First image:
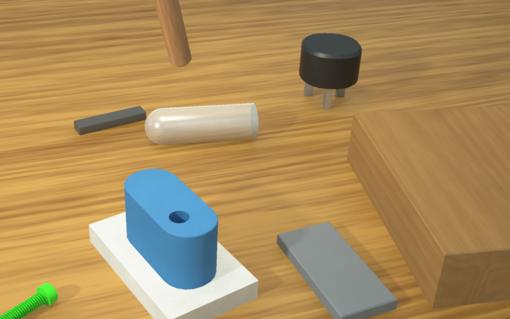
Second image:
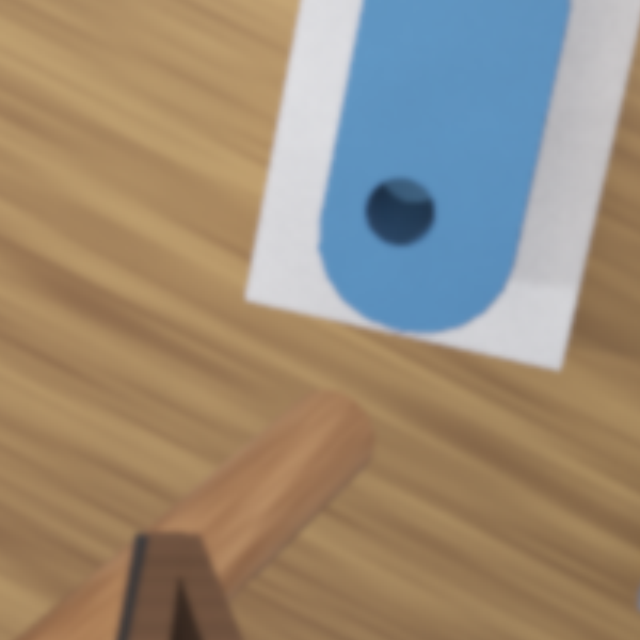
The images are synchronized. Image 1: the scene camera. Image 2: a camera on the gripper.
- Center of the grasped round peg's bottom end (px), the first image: (181, 61)
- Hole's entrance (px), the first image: (179, 216)
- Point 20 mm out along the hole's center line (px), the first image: (179, 178)
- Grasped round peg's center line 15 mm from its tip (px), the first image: (173, 29)
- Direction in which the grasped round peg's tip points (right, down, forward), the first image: [0.12, 0.70, 0.70]
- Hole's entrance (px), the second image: (400, 212)
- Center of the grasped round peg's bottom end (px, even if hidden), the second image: (336, 429)
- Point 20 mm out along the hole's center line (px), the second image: (385, 256)
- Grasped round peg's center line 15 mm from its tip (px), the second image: (267, 492)
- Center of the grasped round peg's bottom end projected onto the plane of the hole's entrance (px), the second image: (404, 218)
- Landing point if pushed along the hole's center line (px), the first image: (181, 217)
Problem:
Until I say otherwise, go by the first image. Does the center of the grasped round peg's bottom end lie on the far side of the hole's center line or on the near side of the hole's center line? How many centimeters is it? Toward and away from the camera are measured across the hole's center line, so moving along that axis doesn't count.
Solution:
0.02 cm to the near side
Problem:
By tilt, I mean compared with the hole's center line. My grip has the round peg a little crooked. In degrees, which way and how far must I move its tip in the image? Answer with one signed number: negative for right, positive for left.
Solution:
11°
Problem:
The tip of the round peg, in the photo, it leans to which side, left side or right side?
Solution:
right
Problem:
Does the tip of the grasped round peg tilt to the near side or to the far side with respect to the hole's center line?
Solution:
Far side
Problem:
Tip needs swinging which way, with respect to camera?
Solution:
Toward the camera.
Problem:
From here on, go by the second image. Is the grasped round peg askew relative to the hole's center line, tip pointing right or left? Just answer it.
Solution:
Right
